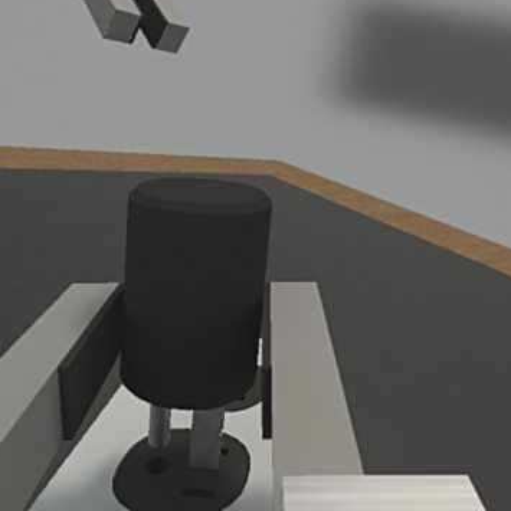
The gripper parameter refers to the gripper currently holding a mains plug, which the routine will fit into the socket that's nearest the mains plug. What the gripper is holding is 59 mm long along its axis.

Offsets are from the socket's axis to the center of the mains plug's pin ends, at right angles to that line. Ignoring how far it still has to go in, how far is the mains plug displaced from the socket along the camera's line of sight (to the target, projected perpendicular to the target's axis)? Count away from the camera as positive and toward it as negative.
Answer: +3.6 mm
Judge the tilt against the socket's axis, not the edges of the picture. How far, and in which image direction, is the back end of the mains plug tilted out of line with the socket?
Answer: 5° to the right
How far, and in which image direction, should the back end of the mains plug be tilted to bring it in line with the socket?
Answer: 5° to the left
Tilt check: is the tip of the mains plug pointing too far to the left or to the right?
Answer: left
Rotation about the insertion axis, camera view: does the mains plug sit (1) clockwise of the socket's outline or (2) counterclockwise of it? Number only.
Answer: 2
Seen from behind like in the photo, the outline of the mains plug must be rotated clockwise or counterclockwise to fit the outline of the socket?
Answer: clockwise
